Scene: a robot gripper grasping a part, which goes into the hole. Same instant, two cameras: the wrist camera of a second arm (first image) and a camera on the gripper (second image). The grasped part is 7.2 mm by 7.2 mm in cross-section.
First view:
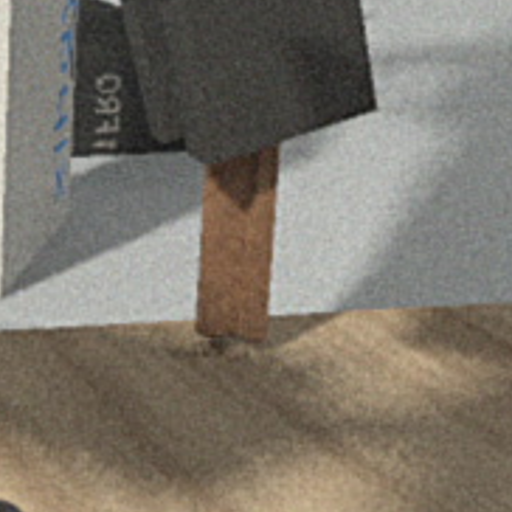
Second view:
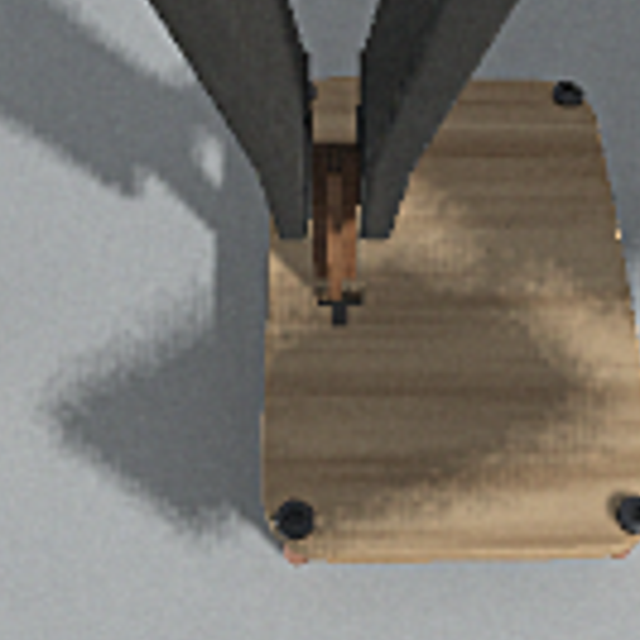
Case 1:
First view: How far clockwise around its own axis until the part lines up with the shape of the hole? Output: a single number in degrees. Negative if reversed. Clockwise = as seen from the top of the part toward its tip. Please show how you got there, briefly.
Across its tip, its midline runs from [201, 336] to [250, 333]
Matched to the hole, that would run from [201, 336] to [250, 333]
So it's rolled about 0°
Answer: 0
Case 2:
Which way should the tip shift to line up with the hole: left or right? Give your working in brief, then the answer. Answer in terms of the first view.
Tip at [225, 335], hole at [203, 351]
Gap along the axis ≈ 1.6 mm
Pushed straight in, it lands at [225, 347]
Its miss has a component of 21.0 px right
Scale that way ≈ 8.51 px/mm
Offset = 21.0 / 8.51 = 2.5 mm
Answer: Left
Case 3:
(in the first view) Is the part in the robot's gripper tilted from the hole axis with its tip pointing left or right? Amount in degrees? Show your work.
Tip at [225, 335]
20 mm back along its center line: [236, 174]
If it were straight, that would be at [236, 174]
The difference has a component of 0.0 px right
At about 8.71 px/mm, that's 0.0 / 8.71 = 0.0 mm
Its top leans asin(0.0 / 20) = 0° that way
Answer: 0 degrees
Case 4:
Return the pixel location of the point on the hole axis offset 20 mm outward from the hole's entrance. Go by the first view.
[213, 190]
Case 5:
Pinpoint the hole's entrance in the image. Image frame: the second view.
[340, 306]
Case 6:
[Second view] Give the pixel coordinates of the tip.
[335, 286]
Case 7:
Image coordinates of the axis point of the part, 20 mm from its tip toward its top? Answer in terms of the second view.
[334, 215]
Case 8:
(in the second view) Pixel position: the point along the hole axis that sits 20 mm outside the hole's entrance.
[340, 236]
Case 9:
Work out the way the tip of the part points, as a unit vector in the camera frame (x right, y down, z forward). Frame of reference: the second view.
[0.01, 0.50, 0.86]
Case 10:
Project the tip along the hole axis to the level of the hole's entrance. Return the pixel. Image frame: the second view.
[335, 291]
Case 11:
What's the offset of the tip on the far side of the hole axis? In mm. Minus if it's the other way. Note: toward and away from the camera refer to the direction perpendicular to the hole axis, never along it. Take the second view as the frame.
+3.1
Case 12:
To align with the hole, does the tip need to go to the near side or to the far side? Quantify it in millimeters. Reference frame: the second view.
3.1 mm to the near side
